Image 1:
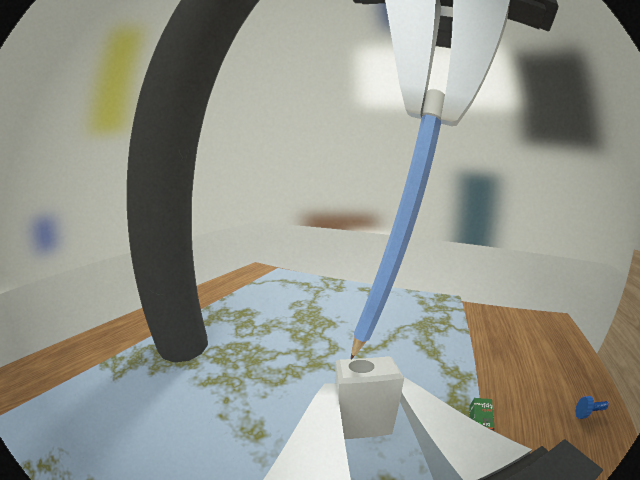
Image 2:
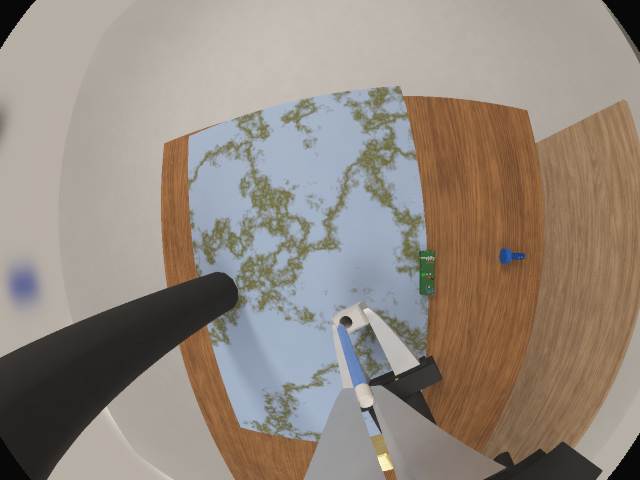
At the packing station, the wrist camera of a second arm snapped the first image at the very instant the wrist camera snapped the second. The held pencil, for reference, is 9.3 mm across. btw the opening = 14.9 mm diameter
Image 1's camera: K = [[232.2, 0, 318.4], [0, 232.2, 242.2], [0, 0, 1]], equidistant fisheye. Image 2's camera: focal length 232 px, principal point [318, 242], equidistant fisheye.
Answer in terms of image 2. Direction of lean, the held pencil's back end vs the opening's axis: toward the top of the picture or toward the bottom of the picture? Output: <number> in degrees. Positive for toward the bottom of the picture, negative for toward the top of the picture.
5.4
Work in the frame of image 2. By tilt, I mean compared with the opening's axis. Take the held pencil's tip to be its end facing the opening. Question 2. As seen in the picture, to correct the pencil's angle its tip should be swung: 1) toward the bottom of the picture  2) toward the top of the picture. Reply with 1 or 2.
1
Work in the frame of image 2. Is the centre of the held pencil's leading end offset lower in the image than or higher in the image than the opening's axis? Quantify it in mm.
Lower, 0.5 mm
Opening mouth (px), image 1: [361, 366]
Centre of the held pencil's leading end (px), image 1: [351, 359]
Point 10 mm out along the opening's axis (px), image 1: [362, 351]
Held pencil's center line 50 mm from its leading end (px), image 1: [383, 282]
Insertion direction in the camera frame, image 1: [0.00, 1.00, 0.02]
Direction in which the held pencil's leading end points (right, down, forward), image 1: [-0.25, 0.93, 0.26]
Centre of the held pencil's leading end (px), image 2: [339, 323]
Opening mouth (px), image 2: [345, 322]
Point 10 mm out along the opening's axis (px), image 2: [343, 324]
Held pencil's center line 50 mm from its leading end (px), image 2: [345, 340]
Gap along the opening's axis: 3.6 mm
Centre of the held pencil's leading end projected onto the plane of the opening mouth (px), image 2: [340, 322]
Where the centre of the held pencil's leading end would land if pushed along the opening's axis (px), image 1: [350, 364]
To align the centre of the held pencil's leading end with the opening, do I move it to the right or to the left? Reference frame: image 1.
Right
